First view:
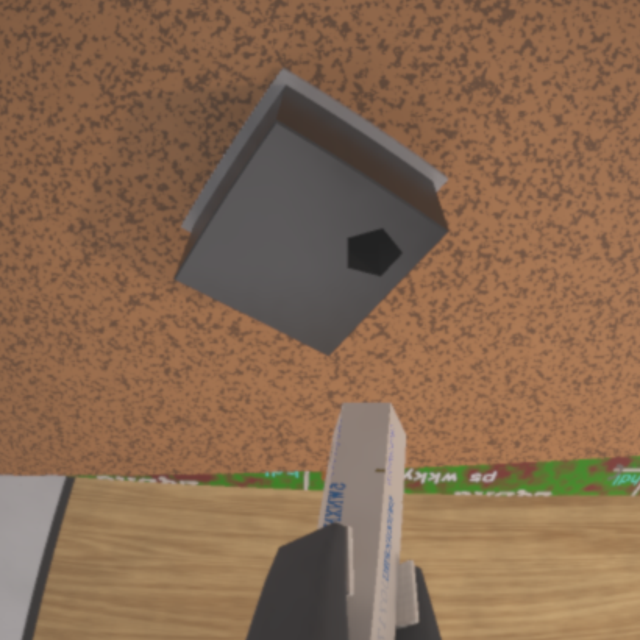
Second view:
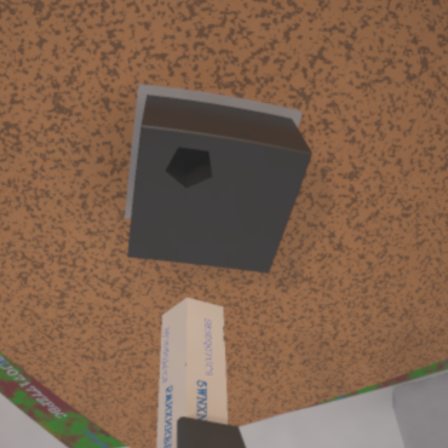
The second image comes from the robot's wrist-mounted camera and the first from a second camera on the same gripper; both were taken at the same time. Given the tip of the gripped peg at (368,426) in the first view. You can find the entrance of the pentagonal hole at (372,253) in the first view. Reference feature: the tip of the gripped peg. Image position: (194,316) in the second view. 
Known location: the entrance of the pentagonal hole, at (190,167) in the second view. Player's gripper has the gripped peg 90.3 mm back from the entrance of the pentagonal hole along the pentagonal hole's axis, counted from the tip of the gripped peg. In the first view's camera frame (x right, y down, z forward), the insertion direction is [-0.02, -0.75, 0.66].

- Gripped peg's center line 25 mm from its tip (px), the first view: (360,499)
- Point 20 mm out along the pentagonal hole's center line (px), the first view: (375,282)
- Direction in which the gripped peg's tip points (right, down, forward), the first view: [0.11, -0.69, 0.72]
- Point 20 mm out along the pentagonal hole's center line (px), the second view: (191,187)
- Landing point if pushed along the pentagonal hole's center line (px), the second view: (188,179)
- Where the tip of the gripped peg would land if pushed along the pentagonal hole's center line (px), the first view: (358,244)
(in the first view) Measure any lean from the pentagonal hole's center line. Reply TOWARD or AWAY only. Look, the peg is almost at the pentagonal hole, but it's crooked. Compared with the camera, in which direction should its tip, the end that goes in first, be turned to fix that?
TOWARD
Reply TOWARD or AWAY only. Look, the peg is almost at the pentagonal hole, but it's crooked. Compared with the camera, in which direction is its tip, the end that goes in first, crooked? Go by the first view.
AWAY
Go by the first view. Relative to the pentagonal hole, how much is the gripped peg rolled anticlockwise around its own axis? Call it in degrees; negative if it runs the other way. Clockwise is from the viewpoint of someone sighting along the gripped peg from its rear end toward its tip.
-13
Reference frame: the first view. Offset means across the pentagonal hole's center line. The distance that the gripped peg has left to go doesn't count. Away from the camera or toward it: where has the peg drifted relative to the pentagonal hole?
Toward it
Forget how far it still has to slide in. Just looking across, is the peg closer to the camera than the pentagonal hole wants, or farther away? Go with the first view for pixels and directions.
closer
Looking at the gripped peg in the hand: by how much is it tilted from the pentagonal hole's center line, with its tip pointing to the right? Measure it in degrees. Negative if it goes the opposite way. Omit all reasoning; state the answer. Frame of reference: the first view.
6
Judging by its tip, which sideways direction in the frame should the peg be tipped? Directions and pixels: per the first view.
Left
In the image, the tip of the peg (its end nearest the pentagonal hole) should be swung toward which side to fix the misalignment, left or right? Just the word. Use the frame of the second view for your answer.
left
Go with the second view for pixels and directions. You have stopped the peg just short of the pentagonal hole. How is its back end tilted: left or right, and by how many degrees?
Left, 2°
